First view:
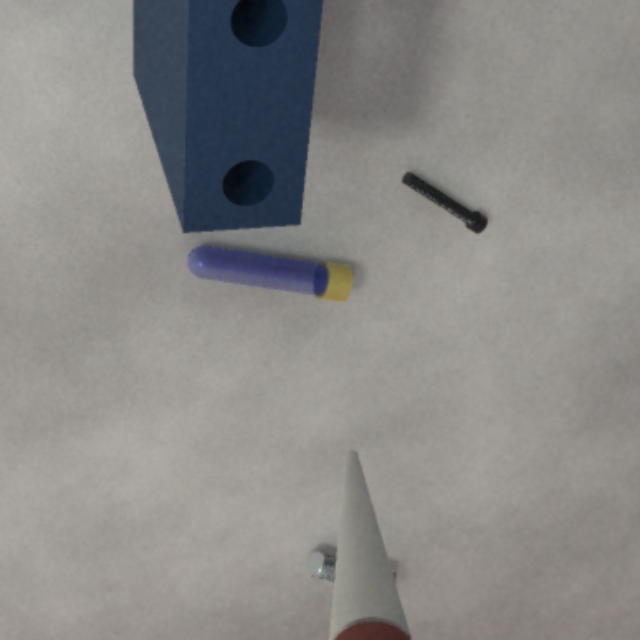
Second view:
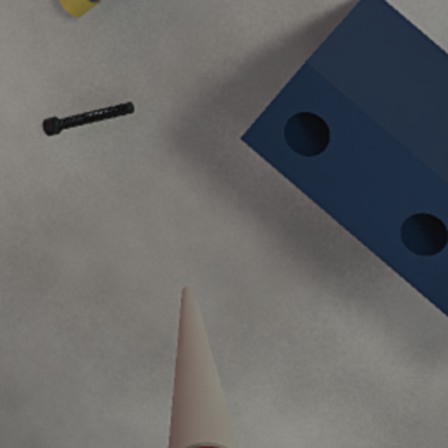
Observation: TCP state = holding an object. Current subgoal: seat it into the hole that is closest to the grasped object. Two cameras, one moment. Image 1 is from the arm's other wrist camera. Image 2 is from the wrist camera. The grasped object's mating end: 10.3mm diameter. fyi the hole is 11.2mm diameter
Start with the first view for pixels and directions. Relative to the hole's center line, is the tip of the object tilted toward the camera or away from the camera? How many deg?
away, 22°
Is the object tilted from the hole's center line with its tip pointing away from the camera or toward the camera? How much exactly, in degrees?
away, 22°
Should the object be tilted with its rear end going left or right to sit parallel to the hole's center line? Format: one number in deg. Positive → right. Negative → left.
7
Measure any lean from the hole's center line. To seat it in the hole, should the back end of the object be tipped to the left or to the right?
right
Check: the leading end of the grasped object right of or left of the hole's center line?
left
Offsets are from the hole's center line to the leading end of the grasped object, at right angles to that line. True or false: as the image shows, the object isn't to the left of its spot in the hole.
False
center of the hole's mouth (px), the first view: [248, 183]
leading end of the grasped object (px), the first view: [351, 455]
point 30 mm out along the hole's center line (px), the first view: [282, 266]
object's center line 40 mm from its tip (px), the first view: [365, 599]
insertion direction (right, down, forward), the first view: [-0.26, -0.64, 0.72]
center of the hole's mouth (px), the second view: [307, 134]
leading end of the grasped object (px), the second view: [187, 291]
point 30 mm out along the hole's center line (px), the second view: [270, 182]
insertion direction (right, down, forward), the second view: [0.37, -0.40, 0.84]
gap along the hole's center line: 82 mm
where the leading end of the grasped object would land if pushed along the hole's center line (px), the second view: [308, 130]
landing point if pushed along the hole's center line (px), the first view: [242, 185]
